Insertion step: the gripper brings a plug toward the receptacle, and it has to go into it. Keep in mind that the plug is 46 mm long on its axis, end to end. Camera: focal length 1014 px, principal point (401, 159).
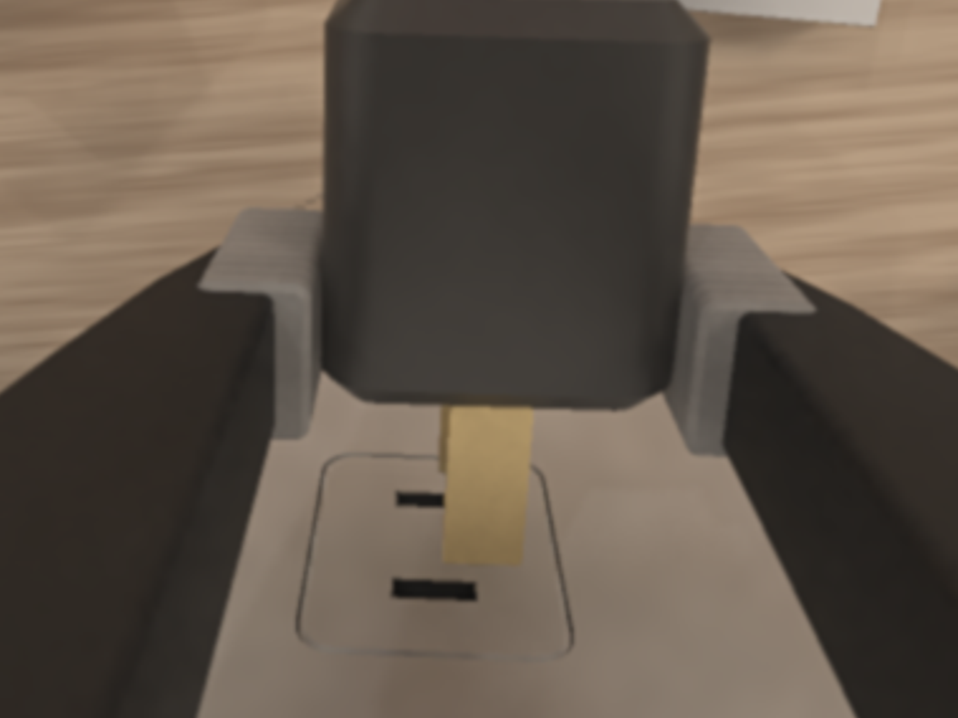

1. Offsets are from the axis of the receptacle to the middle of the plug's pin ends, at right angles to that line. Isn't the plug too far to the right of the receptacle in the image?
Yes
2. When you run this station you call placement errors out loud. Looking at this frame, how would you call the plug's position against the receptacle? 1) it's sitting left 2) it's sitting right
2
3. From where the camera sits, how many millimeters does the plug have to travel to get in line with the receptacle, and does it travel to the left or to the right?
4 mm, to the left
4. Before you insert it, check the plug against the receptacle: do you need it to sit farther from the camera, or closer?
Farther
